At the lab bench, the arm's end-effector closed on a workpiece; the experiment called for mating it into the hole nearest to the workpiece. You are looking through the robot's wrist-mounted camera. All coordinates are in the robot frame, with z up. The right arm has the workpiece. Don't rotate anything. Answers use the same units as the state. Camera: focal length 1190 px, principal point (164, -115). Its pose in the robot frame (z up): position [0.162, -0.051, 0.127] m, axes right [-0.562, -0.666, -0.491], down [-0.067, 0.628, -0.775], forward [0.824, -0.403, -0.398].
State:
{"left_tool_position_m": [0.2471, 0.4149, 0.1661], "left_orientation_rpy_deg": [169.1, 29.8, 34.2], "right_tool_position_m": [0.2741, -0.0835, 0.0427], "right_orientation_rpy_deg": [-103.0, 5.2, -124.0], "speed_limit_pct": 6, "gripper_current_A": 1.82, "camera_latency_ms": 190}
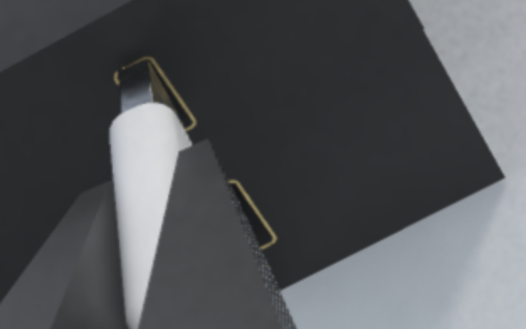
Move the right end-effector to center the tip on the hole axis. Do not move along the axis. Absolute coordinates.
[0.2741, -0.0835, 0.0411]
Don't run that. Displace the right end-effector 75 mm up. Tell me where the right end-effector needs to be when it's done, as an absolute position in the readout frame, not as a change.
[0.2741, -0.0835, 0.1177]
